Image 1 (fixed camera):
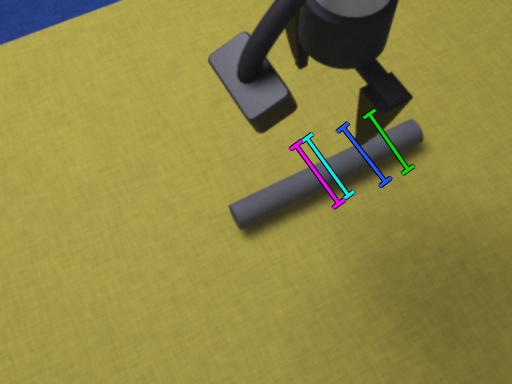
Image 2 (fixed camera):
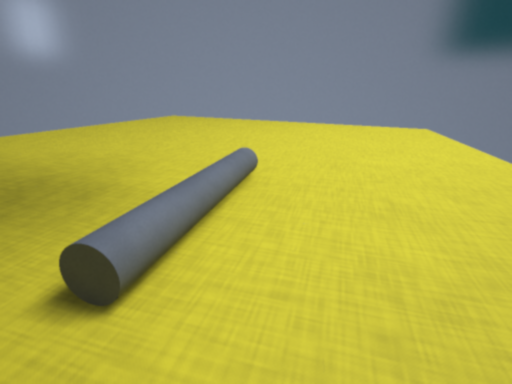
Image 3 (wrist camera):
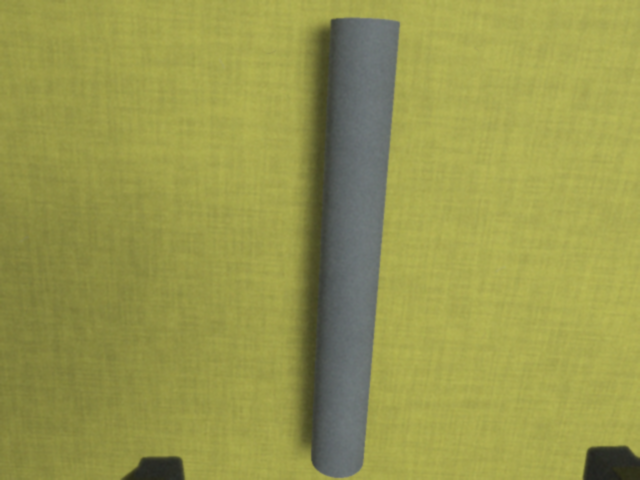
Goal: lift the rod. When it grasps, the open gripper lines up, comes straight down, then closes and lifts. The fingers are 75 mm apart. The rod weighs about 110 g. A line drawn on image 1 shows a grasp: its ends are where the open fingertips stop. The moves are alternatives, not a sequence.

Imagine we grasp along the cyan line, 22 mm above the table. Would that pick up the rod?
No.

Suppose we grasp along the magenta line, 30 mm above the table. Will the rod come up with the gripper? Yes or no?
No
